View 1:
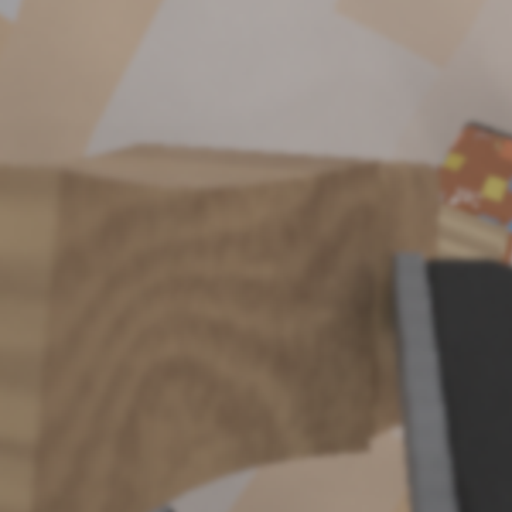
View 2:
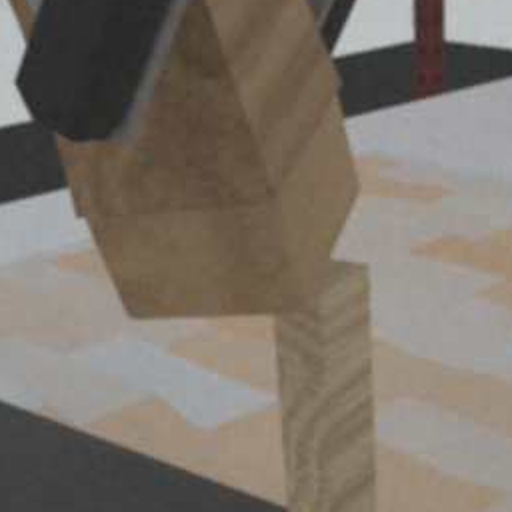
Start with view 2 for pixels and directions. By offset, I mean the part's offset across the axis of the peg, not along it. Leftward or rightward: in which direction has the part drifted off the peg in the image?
Leftward
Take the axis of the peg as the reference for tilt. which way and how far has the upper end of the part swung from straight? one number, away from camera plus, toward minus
-12°
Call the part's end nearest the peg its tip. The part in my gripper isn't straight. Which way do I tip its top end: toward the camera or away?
Away from the camera.
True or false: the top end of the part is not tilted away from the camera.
True
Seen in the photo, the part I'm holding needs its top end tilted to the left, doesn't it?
No
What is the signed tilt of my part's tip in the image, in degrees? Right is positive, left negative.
12°
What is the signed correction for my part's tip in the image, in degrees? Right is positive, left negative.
-12°
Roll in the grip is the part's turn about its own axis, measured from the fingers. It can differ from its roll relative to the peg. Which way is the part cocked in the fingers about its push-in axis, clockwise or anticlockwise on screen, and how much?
clockwise, 3°
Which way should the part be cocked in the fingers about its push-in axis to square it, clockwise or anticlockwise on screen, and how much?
anticlockwise, 3°
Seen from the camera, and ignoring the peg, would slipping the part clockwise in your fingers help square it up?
No
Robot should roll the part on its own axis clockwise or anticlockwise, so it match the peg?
clockwise
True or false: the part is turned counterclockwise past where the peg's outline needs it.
True
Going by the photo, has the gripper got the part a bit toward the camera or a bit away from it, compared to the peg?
A bit toward the camera, 5.4 mm.
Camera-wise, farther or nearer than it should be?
Nearer
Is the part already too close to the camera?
Yes
